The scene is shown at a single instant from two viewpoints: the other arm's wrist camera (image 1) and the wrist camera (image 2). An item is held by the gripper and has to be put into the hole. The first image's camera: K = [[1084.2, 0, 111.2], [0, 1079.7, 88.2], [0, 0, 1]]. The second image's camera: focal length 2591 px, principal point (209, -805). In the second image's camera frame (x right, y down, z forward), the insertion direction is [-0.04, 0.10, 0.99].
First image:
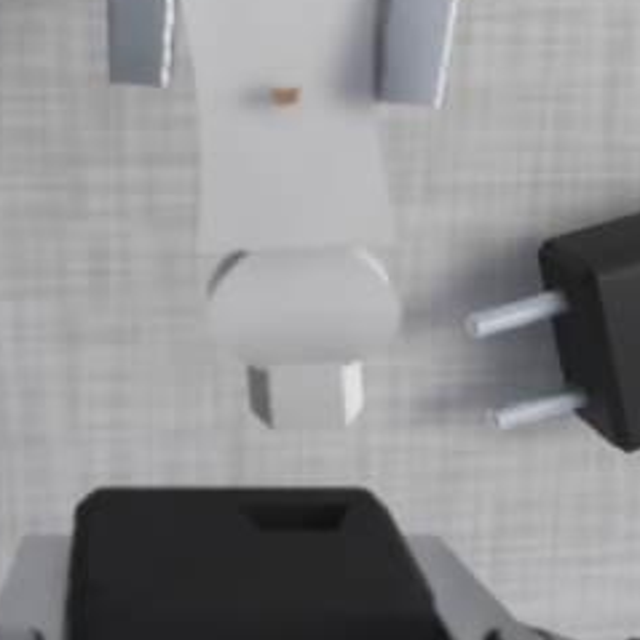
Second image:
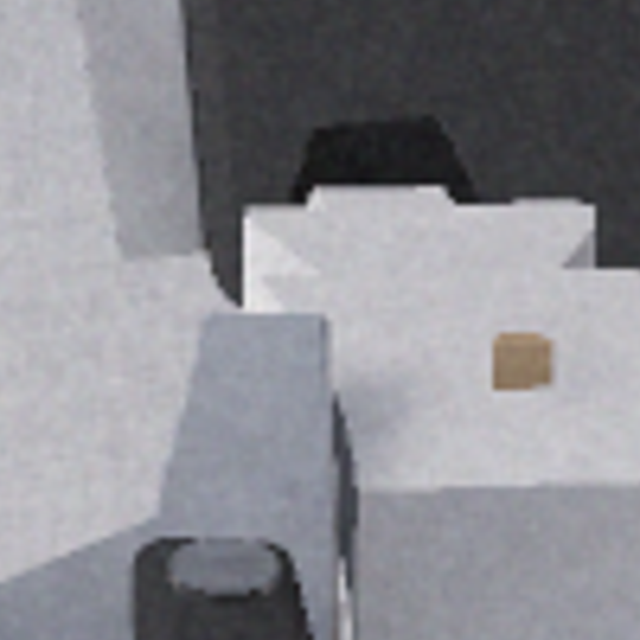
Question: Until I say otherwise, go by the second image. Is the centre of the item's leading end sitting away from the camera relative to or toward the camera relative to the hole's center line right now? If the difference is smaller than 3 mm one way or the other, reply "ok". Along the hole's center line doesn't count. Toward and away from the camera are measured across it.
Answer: ok
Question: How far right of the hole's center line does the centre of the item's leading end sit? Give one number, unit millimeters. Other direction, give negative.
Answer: -1.7
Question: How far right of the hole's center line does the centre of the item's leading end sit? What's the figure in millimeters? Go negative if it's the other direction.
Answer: -1.7
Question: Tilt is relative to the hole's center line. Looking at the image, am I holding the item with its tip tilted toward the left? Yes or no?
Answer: Yes
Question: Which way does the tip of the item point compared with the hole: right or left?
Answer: Left
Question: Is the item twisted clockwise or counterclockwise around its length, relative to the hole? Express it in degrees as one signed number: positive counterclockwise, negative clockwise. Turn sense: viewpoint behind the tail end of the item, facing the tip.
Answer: -6
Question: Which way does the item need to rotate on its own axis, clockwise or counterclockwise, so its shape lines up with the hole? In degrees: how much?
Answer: 6° counterclockwise
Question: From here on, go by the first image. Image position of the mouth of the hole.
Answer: (295, 515)
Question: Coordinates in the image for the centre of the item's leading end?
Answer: (308, 420)
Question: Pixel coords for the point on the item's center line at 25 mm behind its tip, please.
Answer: (293, 223)
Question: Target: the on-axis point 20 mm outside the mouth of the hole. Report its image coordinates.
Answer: (297, 359)
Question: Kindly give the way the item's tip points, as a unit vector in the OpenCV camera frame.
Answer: [0.09, 0.99, 0.09]
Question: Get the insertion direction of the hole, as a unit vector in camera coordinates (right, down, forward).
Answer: [0.00, 1.00, 0.09]
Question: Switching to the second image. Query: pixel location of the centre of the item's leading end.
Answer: (375, 232)
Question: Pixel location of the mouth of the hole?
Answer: (379, 169)
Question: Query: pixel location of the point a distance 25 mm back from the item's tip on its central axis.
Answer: (454, 352)
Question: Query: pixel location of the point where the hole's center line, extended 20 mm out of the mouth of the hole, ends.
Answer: (409, 252)
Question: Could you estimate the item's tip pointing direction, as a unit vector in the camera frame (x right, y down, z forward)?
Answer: [-0.12, 0.10, 0.99]
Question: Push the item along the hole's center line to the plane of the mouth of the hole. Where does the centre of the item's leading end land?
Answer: (359, 183)
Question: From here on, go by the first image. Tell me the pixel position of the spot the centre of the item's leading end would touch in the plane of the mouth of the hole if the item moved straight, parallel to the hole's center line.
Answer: (306, 512)
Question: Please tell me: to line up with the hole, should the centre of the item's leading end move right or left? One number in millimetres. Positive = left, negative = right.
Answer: 1.4
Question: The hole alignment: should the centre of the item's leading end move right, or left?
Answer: Left
